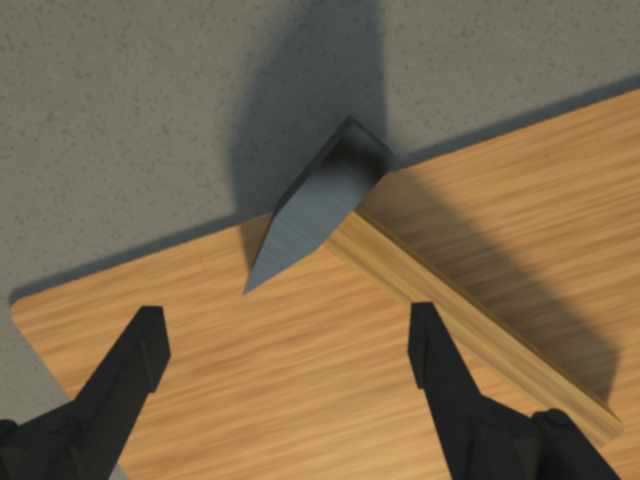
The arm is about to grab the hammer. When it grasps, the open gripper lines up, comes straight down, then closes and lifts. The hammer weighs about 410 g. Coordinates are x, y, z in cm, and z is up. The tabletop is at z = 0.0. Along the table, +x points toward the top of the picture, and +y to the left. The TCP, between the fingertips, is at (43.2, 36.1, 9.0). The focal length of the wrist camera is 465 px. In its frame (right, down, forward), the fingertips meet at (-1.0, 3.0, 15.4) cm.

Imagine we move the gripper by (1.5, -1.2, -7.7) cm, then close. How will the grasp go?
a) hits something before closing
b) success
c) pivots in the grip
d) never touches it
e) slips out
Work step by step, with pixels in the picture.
Open fingertips: (235, 208) and (406, 206)
Their height above the table: 1.3 cm
Way in: clear.
The fingers overlap it by 1.2 cm from their tips.
Width at the pads: 5.0 cm
Once gripped, the pads press on it about 30° from head-on.
Weight: about 410 g
Center of mass: (341, 220), 1.2 cm horizontally from the middle of where it's gripped
The pads can hold that.
Answer: b
